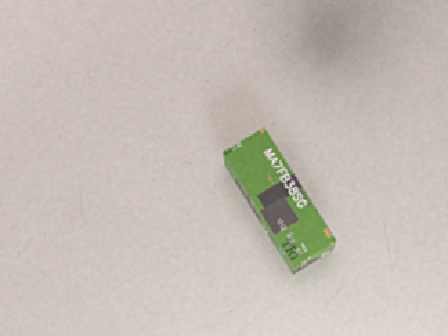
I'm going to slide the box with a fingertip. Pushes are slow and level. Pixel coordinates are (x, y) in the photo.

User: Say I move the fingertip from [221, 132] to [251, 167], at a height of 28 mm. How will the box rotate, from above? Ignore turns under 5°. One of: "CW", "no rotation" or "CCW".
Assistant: no rotation
